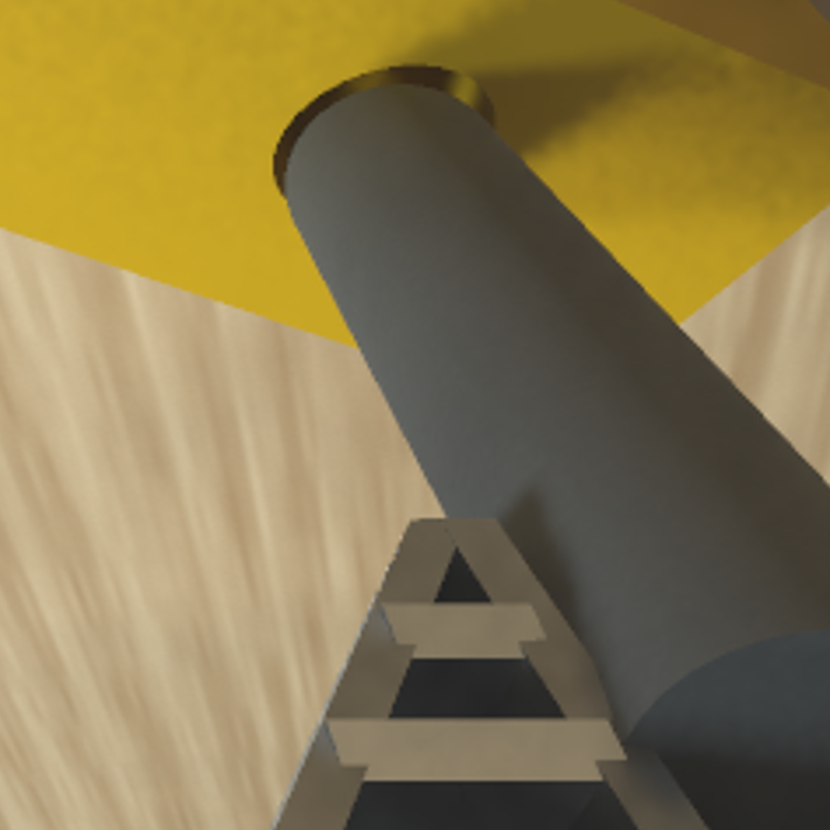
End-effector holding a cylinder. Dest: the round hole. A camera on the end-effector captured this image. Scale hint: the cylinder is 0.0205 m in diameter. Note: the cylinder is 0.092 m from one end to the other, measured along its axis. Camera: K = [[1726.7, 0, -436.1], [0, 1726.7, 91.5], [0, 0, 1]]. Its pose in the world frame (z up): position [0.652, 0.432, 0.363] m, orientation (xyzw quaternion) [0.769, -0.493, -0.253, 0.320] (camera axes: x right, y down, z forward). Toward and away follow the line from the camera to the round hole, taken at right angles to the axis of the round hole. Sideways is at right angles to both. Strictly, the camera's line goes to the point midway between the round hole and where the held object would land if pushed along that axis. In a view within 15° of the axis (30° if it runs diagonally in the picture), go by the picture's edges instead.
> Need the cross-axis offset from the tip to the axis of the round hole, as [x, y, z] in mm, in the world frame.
[0.2, -0.9, 0.0]
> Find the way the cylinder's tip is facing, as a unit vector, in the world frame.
[-0.40, -0.33, -0.86]
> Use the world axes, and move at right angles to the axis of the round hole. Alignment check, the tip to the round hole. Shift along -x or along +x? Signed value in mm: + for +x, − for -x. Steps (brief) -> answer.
Move right ≈ 0.6 mm, along [0.84, -0.53, -0.13]
Move to the far side ≈ 0.7 mm, along [-0.53, -0.85, 0.08]
x: 0.6 × 0.84 + 0.7 × -0.53 = 0.1 mm
So: 0.1
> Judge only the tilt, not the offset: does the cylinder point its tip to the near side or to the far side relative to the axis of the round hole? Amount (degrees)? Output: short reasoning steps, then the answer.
If it were straight, the cylinder would be seen about 48° from end-on
It's seen about 24° from end-on
Its rear end leans 48 - 24 = 24° to the near side, so its tip points to the far side
So: Far side, 24°
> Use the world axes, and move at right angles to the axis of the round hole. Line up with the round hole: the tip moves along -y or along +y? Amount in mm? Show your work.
Move right ≈ 0.6 mm, along [0.84, -0.53, -0.13]
Move to the far side ≈ 0.7 mm, along [-0.53, -0.85, 0.08]
y: 0.6 × -0.53 + 0.7 × -0.85 = -0.9 mm
So: -y, 0.9 mm
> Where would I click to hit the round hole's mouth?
(383, 147)
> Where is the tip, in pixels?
(393, 181)
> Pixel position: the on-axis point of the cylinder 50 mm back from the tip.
(558, 414)
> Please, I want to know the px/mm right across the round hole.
10.5
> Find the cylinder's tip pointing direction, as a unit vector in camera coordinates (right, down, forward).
[0.21, -0.29, 0.93]
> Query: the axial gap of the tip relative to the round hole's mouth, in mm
5.4 mm
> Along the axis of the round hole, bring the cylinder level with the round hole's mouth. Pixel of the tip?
(375, 145)
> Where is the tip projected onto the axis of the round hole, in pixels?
(401, 183)
